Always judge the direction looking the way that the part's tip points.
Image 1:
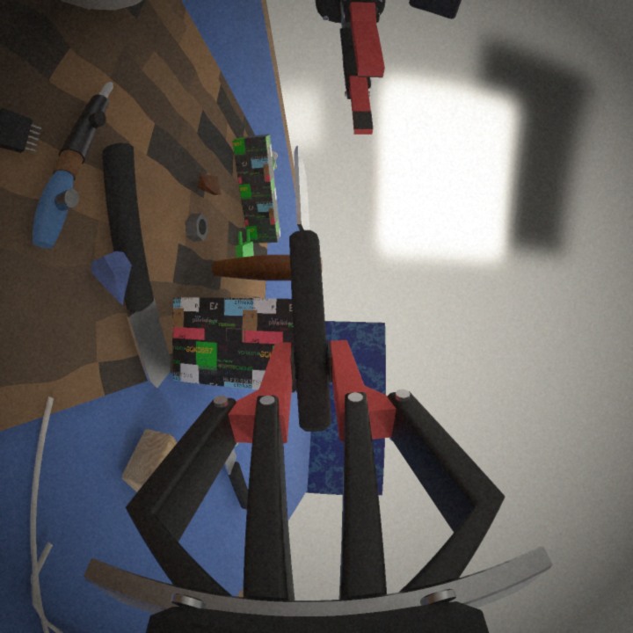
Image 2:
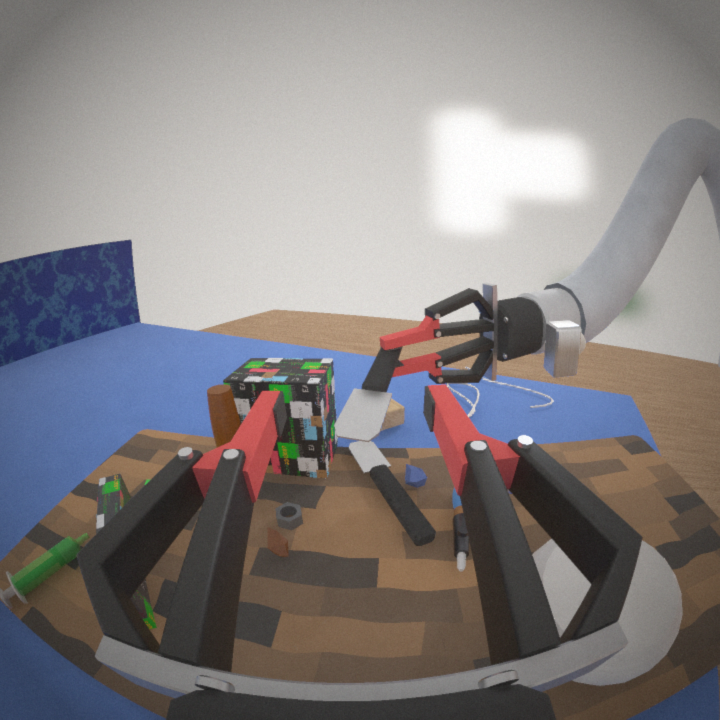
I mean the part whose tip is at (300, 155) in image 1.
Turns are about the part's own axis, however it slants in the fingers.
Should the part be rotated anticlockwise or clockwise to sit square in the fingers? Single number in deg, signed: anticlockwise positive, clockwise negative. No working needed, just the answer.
-8.2
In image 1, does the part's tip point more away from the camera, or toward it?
away
